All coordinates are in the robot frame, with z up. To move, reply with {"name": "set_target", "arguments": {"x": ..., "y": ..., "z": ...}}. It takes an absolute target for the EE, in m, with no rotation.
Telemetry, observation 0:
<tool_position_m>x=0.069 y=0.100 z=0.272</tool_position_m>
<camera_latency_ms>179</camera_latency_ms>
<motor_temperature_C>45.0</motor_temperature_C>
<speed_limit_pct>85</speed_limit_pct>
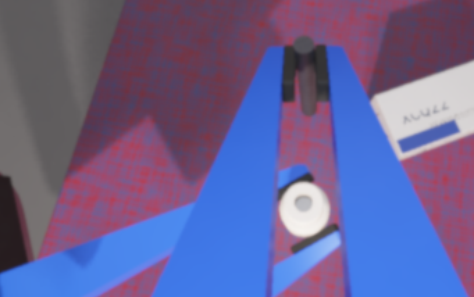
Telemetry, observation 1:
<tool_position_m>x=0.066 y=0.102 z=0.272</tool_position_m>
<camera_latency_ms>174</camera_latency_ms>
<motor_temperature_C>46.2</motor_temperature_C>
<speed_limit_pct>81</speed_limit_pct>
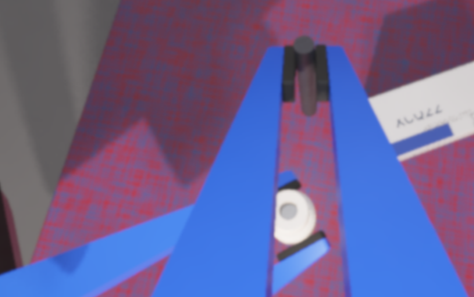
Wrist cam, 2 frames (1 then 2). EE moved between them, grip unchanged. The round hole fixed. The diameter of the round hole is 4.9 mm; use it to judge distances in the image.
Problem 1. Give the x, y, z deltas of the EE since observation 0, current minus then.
x=-0.003 y=0.002 z=0.000

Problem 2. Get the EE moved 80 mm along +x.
{"name": "set_target", "arguments": {"x": 0.146, "y": 0.102, "z": 0.272}}
